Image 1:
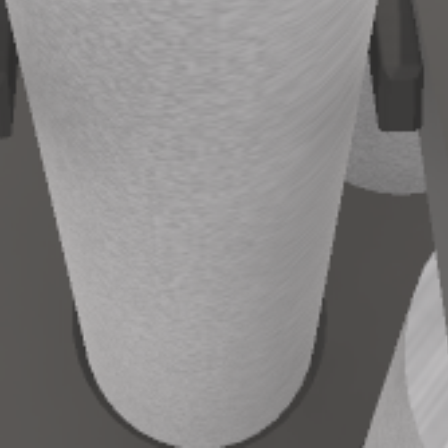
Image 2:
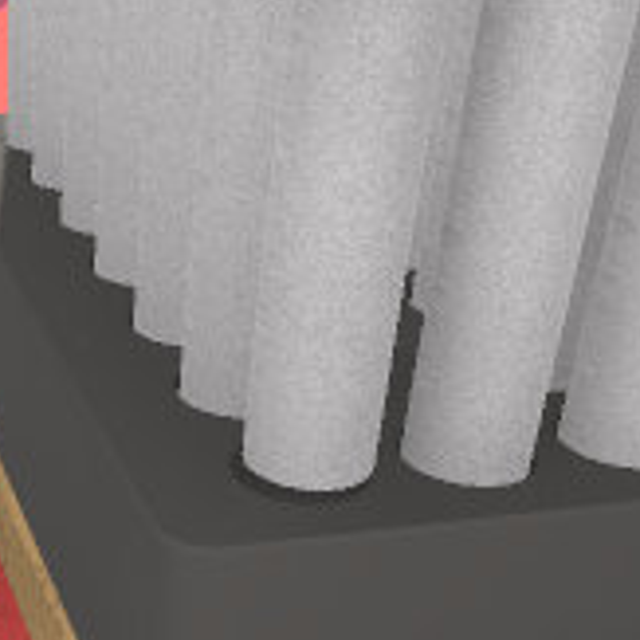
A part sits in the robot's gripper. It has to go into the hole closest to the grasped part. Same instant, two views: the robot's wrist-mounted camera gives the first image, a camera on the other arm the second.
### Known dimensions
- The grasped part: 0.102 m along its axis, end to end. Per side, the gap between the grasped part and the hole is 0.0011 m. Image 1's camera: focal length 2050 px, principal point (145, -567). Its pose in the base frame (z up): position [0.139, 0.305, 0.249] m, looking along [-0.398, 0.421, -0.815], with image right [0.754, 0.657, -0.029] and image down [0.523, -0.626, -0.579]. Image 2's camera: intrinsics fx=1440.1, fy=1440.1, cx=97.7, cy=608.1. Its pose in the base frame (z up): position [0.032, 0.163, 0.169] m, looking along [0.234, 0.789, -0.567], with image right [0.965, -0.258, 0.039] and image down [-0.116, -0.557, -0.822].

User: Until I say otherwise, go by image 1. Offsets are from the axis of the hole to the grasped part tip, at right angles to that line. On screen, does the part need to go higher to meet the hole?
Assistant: Yes
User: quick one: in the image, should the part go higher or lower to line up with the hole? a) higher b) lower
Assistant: a
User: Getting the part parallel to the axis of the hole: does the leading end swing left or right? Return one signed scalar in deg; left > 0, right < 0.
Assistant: 0
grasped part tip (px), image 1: (199, 321)
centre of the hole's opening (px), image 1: (199, 314)
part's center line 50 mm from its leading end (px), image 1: (194, 138)
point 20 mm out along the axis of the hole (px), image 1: (197, 254)
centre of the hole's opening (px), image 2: (300, 467)
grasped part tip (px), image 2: (307, 457)
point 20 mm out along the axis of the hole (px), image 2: (317, 341)
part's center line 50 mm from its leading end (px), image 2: (355, 106)
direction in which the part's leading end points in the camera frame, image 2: [-0.04, 0.82, 0.56]
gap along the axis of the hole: 2 mm
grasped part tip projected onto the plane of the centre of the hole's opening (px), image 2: (306, 469)
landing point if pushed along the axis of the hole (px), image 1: (199, 326)
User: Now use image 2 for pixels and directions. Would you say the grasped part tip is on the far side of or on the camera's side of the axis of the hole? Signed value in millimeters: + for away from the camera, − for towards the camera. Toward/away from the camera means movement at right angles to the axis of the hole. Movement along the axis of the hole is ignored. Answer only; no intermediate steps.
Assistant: 0
